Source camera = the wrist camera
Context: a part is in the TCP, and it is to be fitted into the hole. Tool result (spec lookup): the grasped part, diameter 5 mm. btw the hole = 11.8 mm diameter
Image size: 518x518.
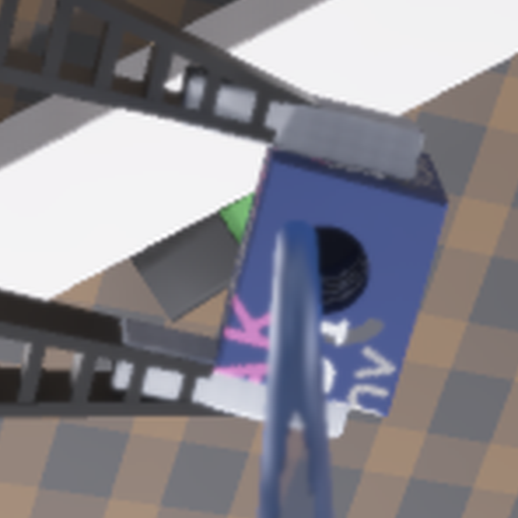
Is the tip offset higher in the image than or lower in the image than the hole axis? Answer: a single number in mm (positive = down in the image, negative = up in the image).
-6.2
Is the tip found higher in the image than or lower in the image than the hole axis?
Higher
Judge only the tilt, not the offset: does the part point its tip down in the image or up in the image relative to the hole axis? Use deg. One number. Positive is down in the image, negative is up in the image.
2
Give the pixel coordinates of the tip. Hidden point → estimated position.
[296, 240]
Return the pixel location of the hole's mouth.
[323, 270]
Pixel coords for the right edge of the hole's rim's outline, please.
[369, 270]
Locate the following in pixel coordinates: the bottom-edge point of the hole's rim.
[323, 314]
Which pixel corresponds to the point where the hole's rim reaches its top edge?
[324, 225]
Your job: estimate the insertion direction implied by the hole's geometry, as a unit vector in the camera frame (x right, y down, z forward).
[0.04, -0.20, 0.98]
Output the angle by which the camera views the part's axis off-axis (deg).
9°
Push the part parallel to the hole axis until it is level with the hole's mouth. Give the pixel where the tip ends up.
[296, 223]
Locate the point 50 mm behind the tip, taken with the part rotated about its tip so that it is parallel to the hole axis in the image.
[296, 343]
